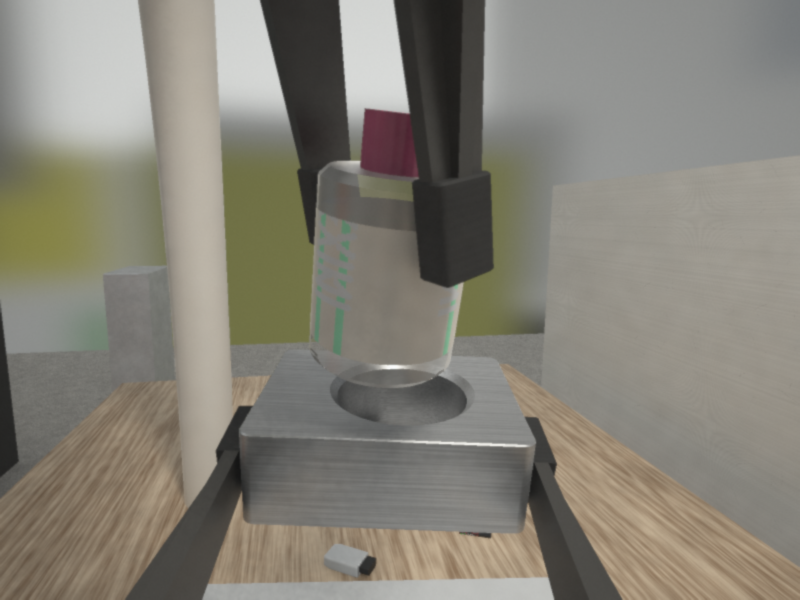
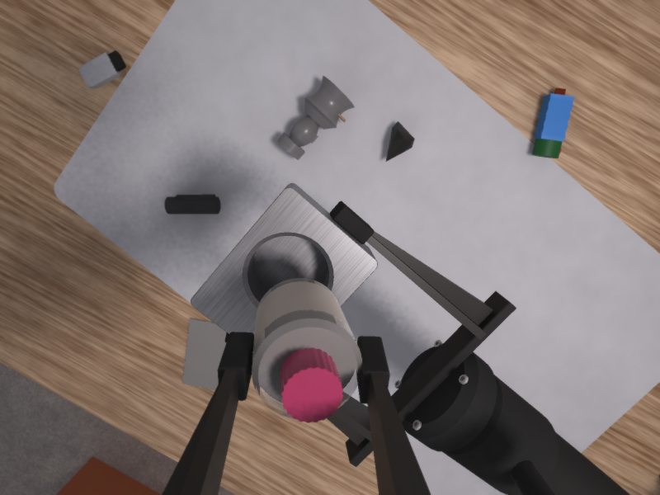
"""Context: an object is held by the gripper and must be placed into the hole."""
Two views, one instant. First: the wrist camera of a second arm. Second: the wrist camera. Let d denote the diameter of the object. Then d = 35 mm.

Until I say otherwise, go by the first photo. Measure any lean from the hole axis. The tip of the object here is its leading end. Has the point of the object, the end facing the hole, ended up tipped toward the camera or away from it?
Away from it
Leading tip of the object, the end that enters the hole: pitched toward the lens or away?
Away
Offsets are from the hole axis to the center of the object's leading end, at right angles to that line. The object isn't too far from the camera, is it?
No, it isn't.
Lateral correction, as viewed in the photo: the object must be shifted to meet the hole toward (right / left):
Right
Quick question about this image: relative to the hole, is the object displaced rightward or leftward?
It's displaced leftward.
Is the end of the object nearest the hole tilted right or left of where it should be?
left
